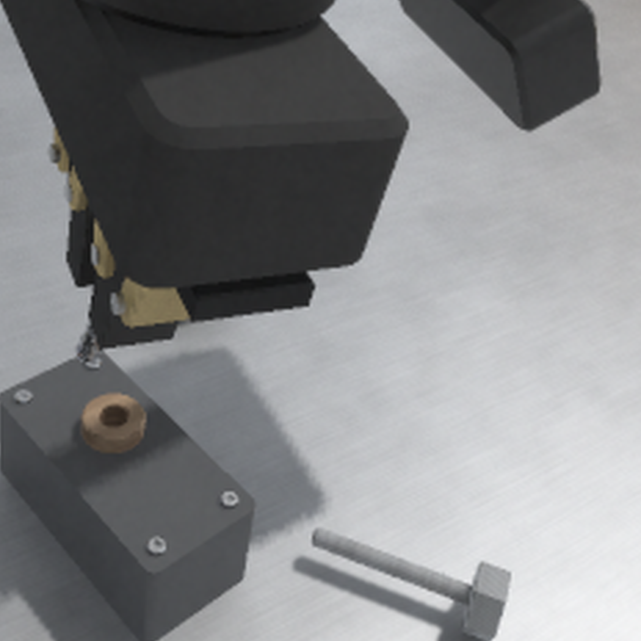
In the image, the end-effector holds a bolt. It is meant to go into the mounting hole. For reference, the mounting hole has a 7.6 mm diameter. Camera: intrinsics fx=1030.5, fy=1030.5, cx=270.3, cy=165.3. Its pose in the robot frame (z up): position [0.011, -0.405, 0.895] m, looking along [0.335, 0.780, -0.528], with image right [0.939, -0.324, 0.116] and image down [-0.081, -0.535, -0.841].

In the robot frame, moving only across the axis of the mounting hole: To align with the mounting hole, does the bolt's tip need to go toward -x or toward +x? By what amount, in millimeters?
8.1 mm +x
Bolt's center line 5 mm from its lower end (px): (93, 340)
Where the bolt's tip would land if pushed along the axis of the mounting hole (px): (84, 426)
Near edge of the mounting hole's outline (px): (113, 426)
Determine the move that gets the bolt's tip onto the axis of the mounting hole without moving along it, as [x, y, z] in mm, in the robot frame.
[8.1, 2.0, 0.0]
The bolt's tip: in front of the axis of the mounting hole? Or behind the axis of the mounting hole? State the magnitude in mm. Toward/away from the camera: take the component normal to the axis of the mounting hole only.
3.8 mm in front
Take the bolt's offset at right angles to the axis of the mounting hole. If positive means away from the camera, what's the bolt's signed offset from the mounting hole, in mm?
-3.8 mm
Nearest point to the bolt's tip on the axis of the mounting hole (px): (117, 344)
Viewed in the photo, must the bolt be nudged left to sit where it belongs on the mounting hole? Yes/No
No
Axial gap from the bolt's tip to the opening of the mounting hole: 24.7 mm
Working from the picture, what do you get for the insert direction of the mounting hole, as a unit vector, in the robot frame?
[0.00, 0.00, -1.00]
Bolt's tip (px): (86, 354)
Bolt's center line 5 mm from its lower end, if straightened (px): (86, 339)
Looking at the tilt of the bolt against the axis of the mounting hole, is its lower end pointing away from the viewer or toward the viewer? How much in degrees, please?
Unclear from this view: somewhere between 23.0° toward and 15.0° away. A closer look or another angle would help.
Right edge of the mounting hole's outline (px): (128, 415)
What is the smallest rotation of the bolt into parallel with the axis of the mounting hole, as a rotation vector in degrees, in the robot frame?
[-7, -17, 0]
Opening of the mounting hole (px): (113, 415)
